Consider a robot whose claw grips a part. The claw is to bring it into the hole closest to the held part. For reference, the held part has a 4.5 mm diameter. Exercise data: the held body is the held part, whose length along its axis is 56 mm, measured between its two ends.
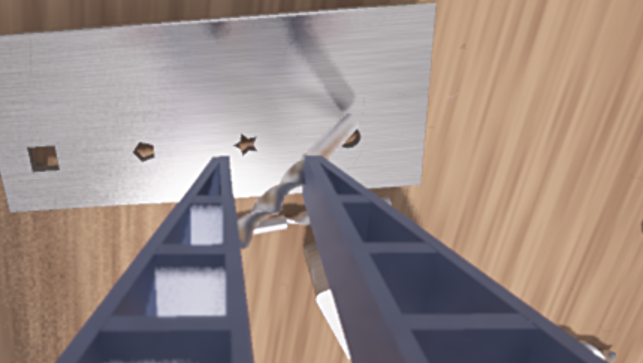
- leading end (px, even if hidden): (350, 121)
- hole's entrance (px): (349, 137)
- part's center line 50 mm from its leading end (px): (251, 223)
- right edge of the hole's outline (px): (360, 137)
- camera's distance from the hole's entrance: 13.5 cm
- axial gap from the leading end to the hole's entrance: 4.0 mm
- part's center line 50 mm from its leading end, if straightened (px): (437, 249)
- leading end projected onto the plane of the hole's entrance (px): (346, 115)

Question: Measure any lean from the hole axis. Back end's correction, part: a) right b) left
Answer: a

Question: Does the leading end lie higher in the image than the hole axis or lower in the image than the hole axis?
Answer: higher

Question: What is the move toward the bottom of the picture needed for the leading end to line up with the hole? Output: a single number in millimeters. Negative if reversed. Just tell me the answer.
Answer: 6.1

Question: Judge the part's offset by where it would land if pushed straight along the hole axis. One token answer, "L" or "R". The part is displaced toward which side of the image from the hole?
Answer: L

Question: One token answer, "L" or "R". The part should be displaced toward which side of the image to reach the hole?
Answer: R
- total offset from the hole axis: 6.2 mm
